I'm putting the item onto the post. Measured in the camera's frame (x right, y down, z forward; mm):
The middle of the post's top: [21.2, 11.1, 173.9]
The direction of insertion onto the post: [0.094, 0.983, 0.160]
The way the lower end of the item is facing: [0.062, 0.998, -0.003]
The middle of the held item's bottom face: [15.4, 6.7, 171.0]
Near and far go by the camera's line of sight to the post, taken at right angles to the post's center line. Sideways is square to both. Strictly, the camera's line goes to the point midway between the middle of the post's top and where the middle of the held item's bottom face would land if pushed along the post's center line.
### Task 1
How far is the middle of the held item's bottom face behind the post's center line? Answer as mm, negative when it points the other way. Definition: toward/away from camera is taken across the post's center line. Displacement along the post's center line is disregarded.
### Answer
-3
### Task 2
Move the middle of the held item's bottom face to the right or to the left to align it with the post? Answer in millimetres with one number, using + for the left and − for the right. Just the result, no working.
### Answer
-5
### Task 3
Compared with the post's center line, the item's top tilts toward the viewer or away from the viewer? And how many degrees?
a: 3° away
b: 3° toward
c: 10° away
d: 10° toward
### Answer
c
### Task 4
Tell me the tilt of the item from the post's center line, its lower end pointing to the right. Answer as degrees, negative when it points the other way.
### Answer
-1
